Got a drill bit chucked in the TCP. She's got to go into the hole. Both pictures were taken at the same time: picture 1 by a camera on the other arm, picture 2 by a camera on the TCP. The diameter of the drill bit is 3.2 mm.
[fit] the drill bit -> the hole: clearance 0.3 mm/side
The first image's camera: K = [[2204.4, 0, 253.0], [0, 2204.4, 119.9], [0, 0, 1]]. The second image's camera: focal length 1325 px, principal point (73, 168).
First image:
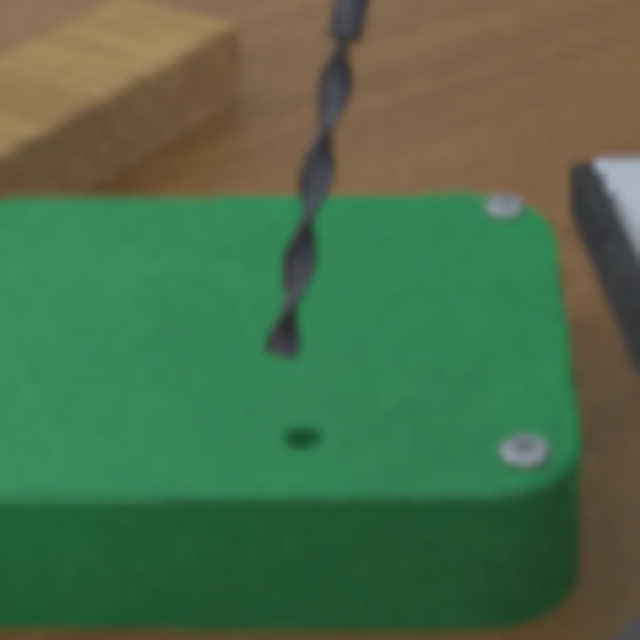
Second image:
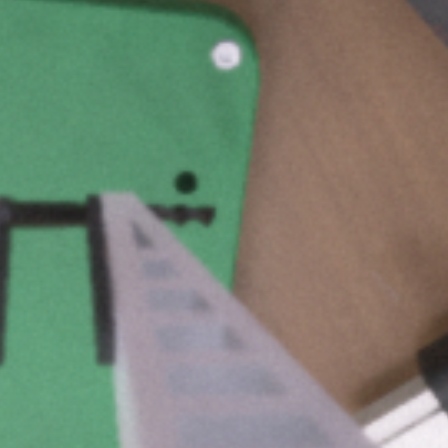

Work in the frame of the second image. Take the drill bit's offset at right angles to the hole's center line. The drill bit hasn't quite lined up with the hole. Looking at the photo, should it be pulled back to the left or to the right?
It should be pulled back to the left.

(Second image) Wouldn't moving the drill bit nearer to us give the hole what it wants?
Yes

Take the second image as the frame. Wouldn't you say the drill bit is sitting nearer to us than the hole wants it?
No

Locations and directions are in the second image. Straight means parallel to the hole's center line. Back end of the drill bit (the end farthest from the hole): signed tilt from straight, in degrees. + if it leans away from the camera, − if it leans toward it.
-15°

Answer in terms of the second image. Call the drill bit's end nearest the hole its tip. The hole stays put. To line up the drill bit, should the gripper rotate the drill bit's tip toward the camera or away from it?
Rotate the tip 15° toward the camera.

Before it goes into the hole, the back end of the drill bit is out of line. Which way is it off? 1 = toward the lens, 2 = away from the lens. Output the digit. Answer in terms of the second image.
1

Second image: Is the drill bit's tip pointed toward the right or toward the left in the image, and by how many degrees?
Toward the right, 27°
